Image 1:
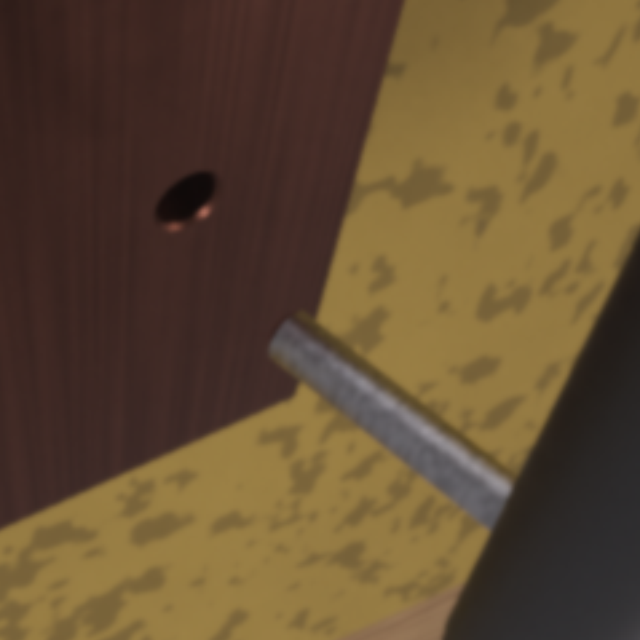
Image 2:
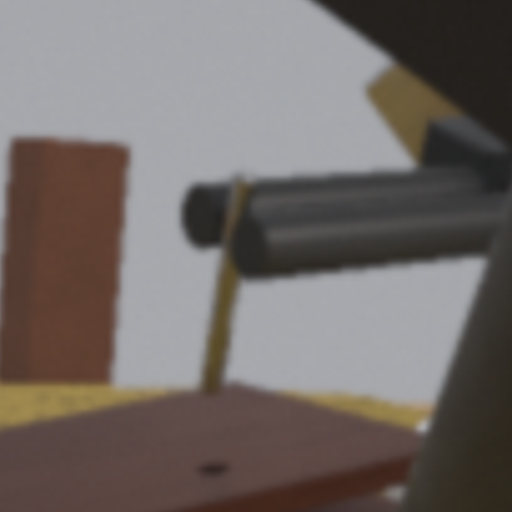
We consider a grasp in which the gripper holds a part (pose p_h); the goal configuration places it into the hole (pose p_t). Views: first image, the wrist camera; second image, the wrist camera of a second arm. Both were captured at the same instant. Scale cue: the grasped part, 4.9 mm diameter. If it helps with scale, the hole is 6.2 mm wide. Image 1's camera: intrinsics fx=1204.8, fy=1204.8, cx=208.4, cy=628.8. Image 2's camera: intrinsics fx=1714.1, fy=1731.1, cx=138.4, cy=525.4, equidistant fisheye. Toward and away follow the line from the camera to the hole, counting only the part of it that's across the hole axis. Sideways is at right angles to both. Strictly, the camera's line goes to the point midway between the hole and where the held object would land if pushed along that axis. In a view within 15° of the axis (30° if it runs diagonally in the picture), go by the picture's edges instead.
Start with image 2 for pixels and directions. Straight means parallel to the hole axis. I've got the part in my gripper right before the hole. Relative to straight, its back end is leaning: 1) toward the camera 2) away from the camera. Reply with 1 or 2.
1

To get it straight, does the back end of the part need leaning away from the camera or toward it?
Away from the camera

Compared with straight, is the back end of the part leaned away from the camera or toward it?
Toward the camera

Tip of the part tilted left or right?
Left

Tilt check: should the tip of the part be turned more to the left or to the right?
right

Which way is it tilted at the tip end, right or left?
left
